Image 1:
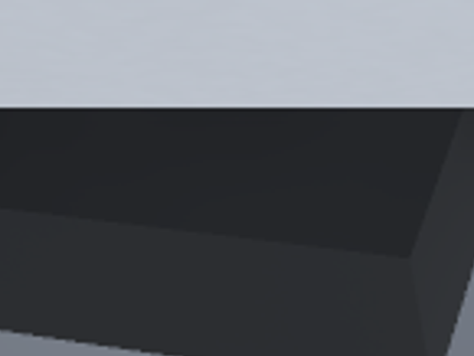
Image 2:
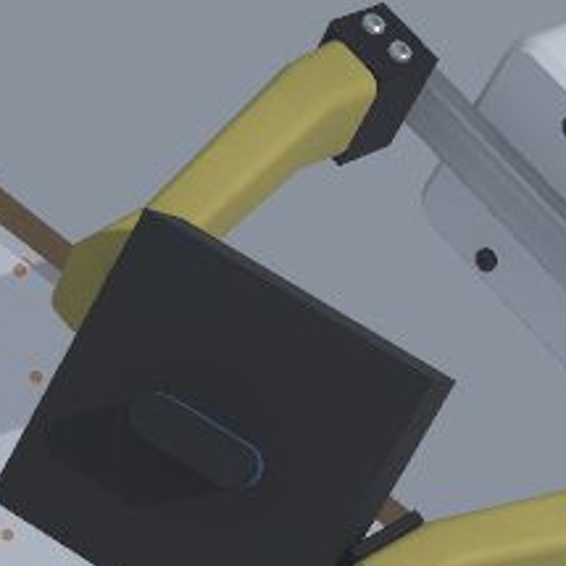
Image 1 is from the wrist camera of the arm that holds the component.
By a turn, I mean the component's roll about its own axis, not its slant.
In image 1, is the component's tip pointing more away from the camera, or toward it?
away
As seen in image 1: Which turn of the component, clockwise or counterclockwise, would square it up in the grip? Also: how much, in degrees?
15.6 degrees counterclockwise
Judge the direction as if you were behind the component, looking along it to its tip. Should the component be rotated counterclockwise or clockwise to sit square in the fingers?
counterclockwise
